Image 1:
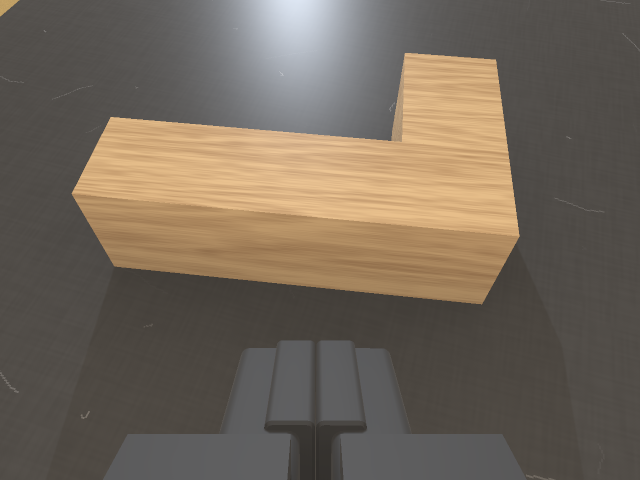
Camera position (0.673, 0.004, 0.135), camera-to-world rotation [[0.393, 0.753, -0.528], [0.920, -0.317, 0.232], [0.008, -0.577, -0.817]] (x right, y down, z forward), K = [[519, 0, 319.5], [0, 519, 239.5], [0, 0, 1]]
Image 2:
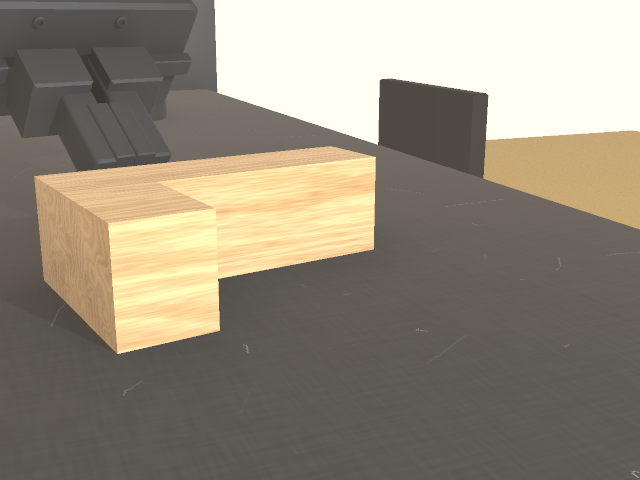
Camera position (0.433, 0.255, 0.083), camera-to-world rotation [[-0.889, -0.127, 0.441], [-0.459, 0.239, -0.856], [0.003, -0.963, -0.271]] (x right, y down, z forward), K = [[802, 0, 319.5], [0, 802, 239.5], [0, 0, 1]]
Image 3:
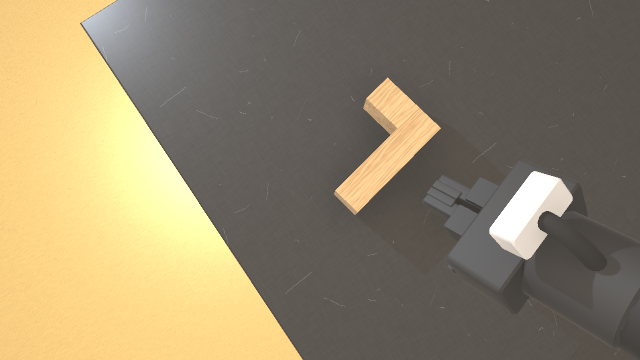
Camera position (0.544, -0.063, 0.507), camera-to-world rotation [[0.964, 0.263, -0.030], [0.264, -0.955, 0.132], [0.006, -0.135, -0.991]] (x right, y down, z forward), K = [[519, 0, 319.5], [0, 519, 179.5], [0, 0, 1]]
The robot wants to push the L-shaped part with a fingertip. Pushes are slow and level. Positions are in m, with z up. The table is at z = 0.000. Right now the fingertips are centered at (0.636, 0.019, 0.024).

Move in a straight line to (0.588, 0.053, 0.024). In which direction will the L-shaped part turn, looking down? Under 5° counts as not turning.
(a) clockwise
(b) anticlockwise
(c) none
b

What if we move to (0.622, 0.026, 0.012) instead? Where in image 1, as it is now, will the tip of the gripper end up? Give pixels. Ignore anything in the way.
(319, 340)
